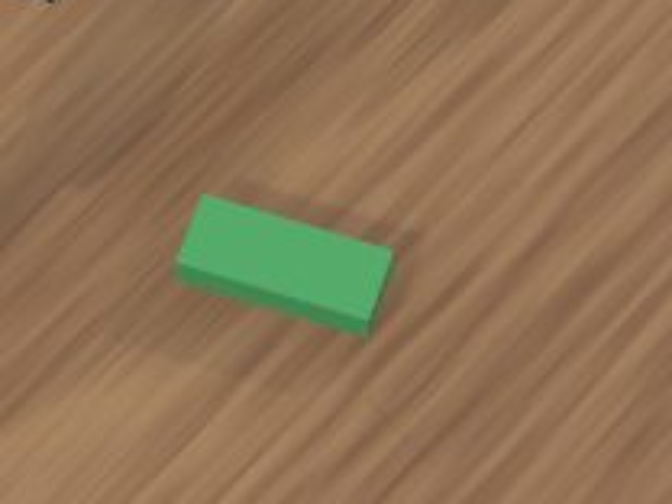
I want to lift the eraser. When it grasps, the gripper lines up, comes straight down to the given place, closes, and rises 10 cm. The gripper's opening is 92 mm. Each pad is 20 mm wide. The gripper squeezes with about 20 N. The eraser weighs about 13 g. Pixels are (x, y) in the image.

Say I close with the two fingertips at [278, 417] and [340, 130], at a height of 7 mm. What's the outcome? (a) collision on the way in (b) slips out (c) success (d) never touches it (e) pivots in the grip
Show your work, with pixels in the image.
Way in: clear.
The fingers overlap it by 6 mm from their tips.
Width at the pads: 25 mm
Once gripped, the pads press on it head-on.
Weight: about 13 g
Center of mass: [285, 266], 7 mm horizontally from the middle of where it's gripped
The pads can hold that.
Answer: c
